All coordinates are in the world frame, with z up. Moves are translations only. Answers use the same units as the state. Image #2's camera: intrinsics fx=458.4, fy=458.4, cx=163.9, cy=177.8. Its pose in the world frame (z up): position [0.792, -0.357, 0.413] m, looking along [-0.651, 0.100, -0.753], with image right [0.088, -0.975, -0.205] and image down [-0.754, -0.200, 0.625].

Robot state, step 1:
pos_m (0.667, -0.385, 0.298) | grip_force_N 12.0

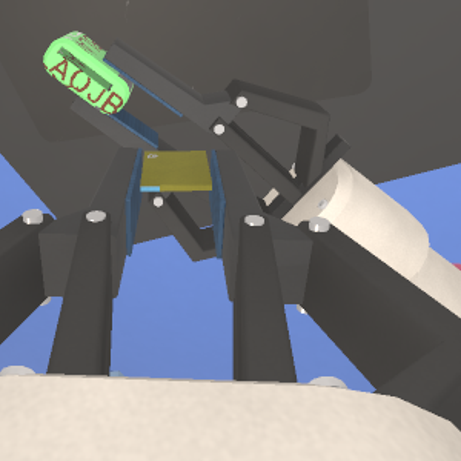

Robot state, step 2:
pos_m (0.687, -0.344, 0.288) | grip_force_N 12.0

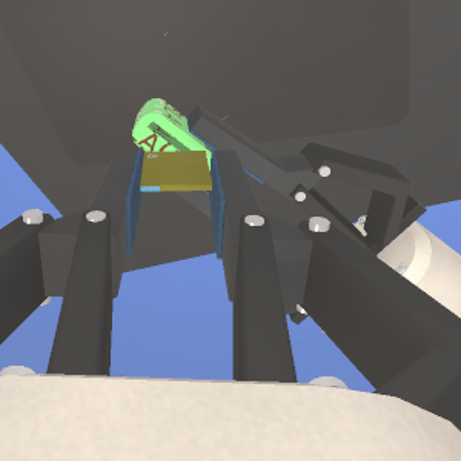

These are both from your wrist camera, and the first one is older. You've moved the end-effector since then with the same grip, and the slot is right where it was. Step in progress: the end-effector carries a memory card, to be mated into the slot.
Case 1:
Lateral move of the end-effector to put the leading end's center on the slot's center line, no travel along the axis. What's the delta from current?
(0.002, 0.001, -0.001)

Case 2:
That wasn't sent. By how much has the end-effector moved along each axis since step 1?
(0.020, 0.041, -0.010)

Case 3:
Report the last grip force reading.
12.0 N
